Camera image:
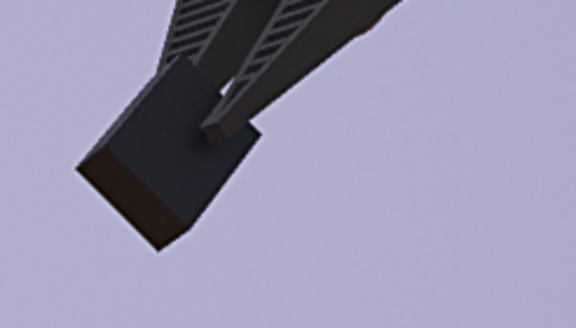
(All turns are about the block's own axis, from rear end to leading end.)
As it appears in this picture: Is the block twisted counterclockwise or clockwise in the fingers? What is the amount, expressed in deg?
17.1° counterclockwise
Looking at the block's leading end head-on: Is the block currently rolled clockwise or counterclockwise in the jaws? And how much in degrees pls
17.1° counterclockwise
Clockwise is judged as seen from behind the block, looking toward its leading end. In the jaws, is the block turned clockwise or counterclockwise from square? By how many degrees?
17.1° clockwise
